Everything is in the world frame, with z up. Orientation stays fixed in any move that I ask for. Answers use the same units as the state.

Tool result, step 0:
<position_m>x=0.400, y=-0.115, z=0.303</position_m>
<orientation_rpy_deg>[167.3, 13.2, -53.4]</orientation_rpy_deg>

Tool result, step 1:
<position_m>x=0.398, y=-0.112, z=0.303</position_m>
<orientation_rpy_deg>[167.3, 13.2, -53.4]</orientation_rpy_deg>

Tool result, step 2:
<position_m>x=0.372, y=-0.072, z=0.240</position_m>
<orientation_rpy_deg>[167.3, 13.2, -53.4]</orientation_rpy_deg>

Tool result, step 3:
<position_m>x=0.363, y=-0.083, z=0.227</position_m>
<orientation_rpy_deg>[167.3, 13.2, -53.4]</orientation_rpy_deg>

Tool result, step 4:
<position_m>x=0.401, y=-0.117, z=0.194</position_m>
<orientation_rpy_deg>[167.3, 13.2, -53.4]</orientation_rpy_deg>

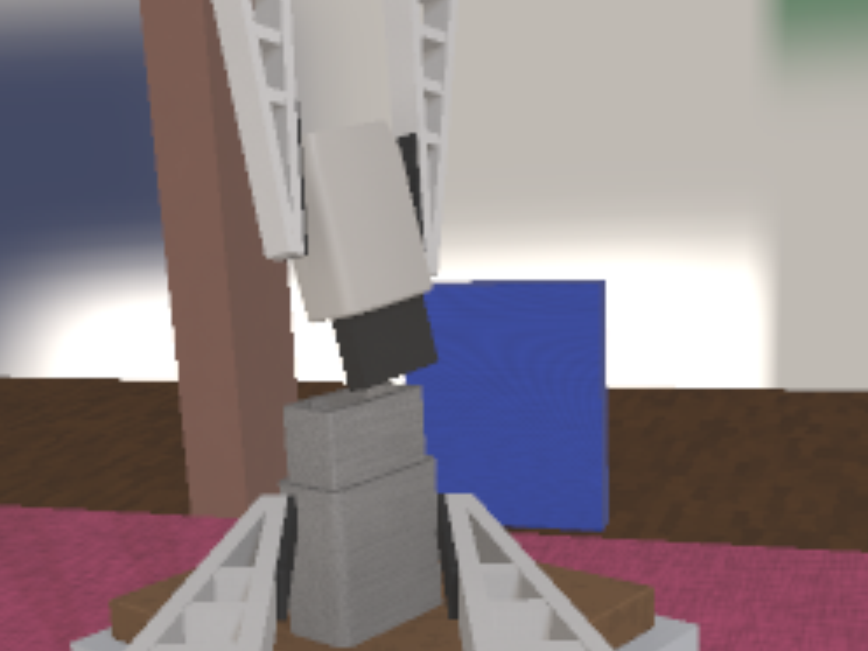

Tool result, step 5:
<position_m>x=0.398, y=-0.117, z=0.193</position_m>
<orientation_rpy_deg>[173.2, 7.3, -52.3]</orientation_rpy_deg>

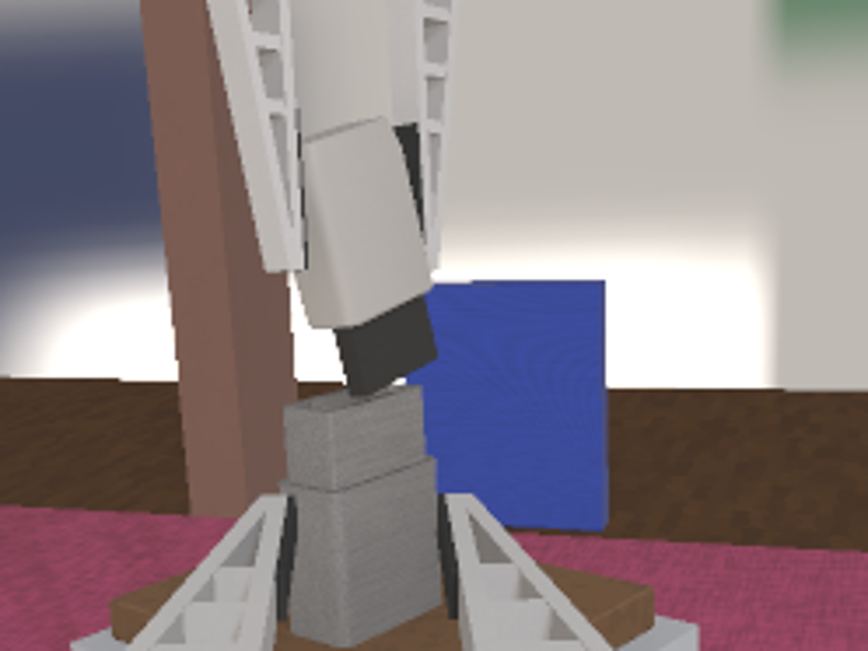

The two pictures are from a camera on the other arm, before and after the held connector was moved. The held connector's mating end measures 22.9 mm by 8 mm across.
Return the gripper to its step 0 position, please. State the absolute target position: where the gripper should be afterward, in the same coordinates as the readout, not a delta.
x=0.400, y=-0.115, z=0.303

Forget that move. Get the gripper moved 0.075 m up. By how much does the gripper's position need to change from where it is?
x=0.000, y=0.000, z=0.075

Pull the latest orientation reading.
[173.2, 7.3, -52.3]
